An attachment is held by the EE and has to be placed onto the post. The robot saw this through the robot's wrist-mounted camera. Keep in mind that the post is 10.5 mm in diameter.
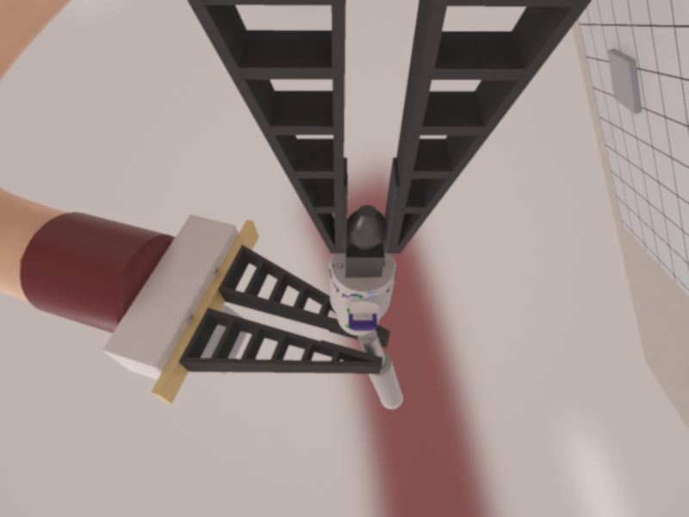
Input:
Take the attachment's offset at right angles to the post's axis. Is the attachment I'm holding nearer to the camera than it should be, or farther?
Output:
It's farther than it should be.
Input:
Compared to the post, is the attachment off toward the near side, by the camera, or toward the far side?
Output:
Toward the far side, 2.2 mm.
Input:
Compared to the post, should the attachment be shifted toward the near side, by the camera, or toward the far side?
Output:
Toward the near side, 2.2 mm.
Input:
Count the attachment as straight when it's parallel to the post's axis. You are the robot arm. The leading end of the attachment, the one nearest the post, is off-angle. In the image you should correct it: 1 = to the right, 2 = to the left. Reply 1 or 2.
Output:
1
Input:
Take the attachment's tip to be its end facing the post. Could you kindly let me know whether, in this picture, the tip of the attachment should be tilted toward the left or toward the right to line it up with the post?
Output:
The tip should be tilted toward the right.
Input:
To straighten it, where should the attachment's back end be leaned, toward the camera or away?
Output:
It should be leaned away from the camera.
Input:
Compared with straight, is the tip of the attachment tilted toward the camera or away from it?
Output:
The tip is tilted 4° away from the camera.
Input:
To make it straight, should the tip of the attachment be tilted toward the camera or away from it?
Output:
The tip should be tilted 4° toward the camera.
